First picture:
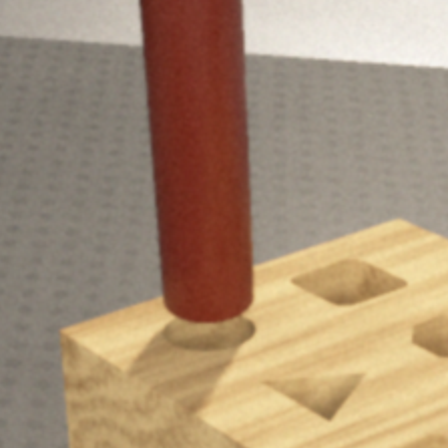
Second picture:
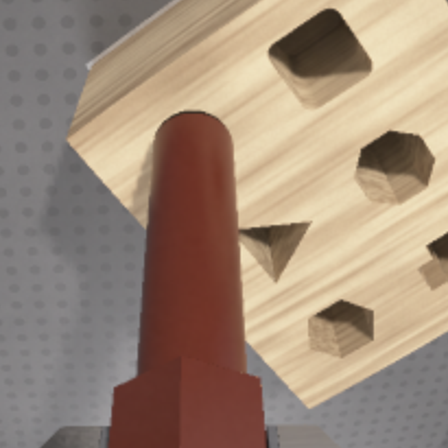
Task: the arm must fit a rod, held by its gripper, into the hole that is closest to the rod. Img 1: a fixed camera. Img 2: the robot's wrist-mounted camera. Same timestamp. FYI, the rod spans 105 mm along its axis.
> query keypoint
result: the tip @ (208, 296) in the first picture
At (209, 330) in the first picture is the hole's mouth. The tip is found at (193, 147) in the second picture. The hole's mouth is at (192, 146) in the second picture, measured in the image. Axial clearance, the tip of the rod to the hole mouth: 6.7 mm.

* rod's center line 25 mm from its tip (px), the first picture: (202, 199)
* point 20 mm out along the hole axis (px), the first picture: (205, 246)
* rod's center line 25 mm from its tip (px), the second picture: (192, 209)
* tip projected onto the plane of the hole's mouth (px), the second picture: (193, 136)
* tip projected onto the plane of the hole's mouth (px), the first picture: (209, 324)
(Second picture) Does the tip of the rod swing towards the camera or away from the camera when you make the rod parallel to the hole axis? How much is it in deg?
10 degrees away
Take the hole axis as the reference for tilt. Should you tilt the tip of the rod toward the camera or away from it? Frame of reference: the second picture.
away
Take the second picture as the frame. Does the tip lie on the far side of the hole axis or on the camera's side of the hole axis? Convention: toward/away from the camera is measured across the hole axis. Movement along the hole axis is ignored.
camera's side
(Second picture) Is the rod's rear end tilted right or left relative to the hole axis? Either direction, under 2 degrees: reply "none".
none
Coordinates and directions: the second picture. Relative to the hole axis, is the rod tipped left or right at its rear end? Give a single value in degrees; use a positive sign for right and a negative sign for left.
-1
